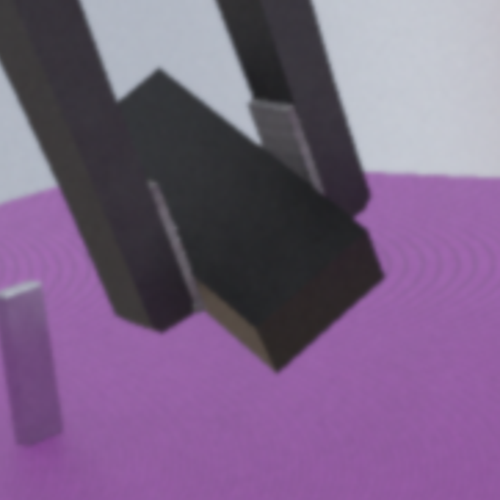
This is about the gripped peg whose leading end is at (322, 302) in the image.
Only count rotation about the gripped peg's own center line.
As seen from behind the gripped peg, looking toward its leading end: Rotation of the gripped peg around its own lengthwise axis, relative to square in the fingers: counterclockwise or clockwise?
Clockwise

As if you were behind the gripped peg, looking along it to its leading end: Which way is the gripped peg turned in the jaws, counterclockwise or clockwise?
Clockwise
